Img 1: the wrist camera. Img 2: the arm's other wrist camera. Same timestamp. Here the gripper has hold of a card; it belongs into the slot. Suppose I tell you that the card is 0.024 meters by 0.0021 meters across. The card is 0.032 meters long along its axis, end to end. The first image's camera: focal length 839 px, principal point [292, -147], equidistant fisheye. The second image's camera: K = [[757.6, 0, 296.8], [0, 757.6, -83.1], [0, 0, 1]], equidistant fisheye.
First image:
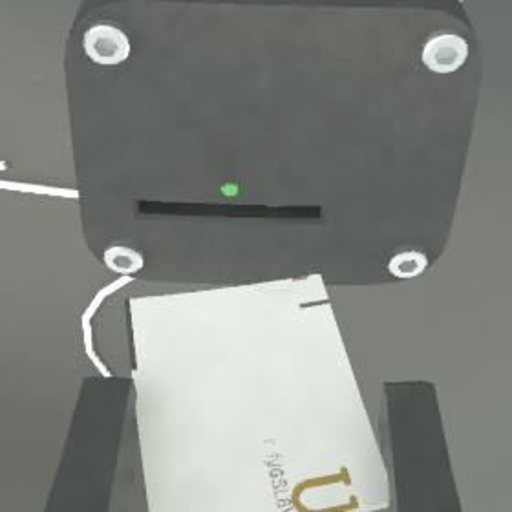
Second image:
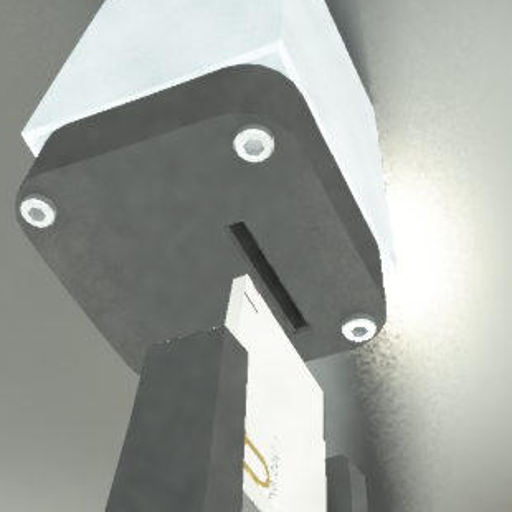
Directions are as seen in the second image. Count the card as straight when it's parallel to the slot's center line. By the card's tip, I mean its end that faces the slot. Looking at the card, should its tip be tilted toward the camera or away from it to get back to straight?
toward
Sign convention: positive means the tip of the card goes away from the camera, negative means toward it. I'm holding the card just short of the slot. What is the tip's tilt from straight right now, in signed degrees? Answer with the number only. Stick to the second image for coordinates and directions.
11
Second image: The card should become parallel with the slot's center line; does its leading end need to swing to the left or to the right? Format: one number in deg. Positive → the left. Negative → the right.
1
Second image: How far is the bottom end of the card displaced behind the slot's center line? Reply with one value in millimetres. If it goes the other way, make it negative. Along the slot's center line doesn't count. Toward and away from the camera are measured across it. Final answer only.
-0.3
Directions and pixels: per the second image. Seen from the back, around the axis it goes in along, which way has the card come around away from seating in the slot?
Counterclockwise
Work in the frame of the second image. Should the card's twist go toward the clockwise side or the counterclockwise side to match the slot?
clockwise
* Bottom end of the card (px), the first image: [223, 292]
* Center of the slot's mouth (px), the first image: [229, 213]
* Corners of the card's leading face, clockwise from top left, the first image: [123, 298], [319, 272], [319, 282], [126, 308]
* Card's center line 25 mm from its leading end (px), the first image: [262, 469]
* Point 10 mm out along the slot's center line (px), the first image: [228, 267]
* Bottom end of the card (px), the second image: [280, 339]
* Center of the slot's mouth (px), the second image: [270, 281]
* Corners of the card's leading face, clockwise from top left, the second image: [233, 278], [247, 273], [324, 393], [311, 398]
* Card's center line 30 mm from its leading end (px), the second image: [269, 495]
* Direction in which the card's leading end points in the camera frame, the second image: [0.02, -0.09, 1.00]
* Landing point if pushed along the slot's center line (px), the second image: [283, 280]
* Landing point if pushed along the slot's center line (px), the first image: [225, 223]
